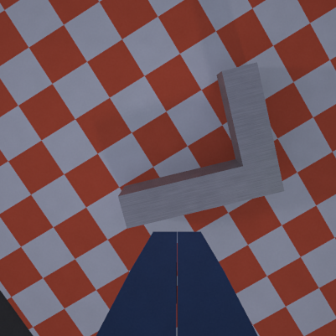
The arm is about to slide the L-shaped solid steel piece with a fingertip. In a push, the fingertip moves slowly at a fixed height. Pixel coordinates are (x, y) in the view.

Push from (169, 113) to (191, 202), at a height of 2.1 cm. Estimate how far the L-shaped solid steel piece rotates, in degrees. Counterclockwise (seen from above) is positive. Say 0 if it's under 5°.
21
